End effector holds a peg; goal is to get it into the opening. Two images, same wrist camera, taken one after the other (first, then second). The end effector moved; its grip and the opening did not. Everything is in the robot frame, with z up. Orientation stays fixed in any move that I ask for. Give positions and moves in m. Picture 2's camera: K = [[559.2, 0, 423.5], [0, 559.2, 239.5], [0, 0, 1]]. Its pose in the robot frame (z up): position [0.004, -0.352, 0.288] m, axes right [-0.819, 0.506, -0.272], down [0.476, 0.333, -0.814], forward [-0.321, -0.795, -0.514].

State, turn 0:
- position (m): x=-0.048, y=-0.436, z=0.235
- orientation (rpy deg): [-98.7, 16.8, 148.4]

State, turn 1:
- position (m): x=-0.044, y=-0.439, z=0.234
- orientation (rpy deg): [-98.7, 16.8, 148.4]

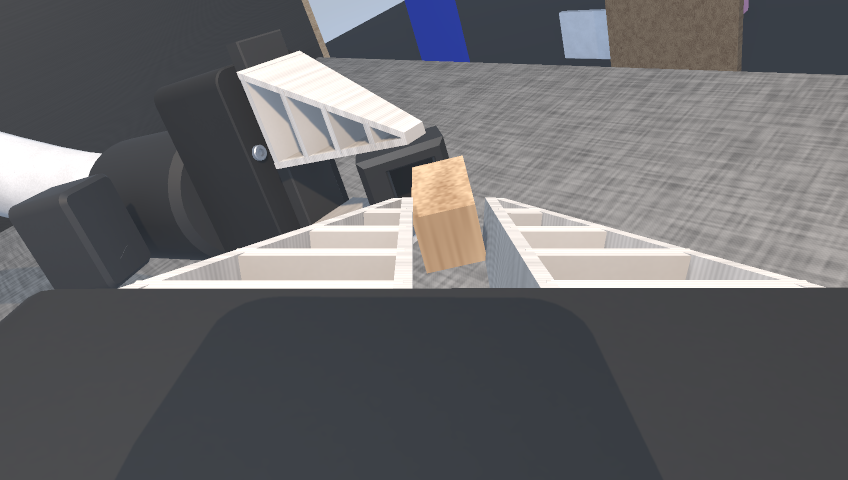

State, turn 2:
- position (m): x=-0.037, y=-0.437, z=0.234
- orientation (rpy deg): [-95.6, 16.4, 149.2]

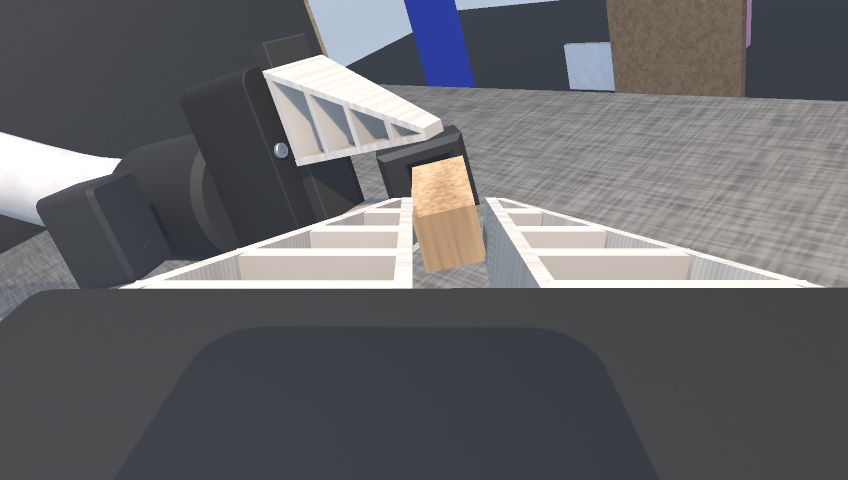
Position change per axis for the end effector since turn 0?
x=0.011, y=-0.001, z=-0.001
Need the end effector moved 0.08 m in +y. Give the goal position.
x=-0.037, y=-0.357, z=0.234
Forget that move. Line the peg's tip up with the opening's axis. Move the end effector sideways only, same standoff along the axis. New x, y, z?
x=-0.036, y=-0.436, z=0.228
